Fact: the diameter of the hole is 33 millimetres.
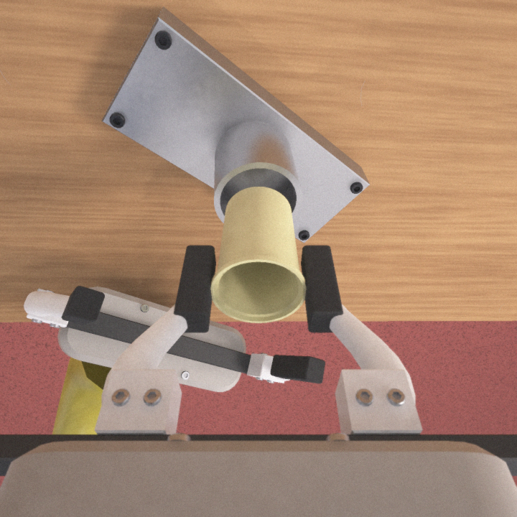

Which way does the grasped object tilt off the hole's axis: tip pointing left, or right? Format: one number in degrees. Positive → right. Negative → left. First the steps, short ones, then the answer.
Tip at (258, 214)
30 mm back along its center line: (258, 263)
If it were straight, that would be at (263, 263)
The difference has a component of 5.5 px left
At about 2.68 px/mm, that's 5.5 / 2.68 = 2.1 mm
Its back end leans asin(2.1 / 30) = 4° that way, so its tip points right
=> 4

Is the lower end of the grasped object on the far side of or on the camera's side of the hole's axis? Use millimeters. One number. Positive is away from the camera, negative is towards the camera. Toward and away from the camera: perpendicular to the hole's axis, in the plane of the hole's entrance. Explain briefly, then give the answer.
Tip at (258, 214), hole at (258, 201)
Gap along the axis ≈ 4.2 mm
Pushed straight in, it lands at (257, 208)
Its miss has a component of 6.5 px away from the camera
Scale that way ≈ 1.87 px/mm
Offset = 6.5 / 1.87 = 3.5 mm
=> 3.5

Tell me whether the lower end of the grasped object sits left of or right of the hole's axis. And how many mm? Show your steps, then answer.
Tip at (258, 214), hole at (258, 201)
Gap along the axis ≈ 4.2 mm
Pushed straight in, it lands at (257, 208)
Its miss has a component of 1.4 px left
Scale that way ≈ 2.31 px/mm
Offset = 1.4 / 2.31 = 0.6 mm
=> Left, 0.6 mm
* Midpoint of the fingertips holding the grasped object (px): (258, 255)
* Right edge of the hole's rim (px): (296, 197)
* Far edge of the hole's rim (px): (261, 231)
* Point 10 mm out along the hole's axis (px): (260, 216)
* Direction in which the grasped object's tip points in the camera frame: [0.00, -0.69, 0.72]
